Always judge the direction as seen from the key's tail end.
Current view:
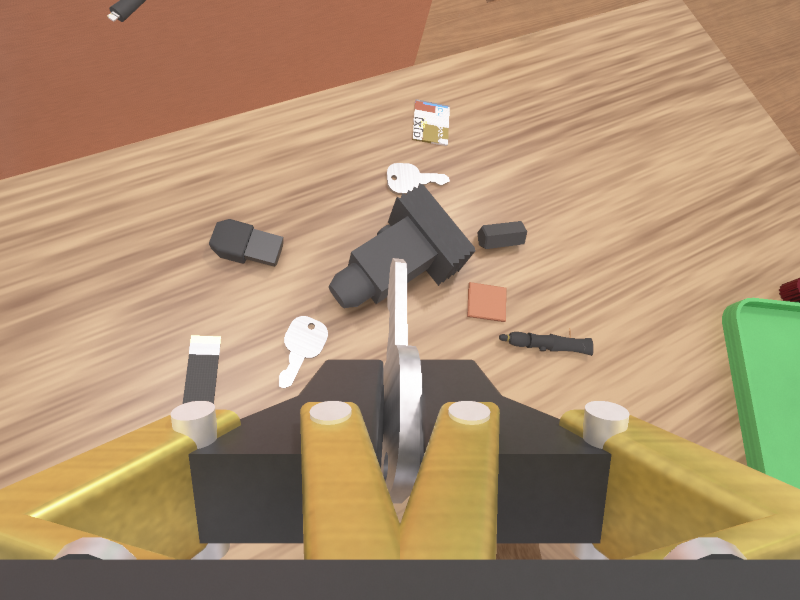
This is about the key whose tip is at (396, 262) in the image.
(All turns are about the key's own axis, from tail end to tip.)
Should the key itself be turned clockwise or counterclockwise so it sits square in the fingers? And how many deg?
Counterclockwise, 11°
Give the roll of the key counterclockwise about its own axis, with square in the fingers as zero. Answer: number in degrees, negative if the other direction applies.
-11
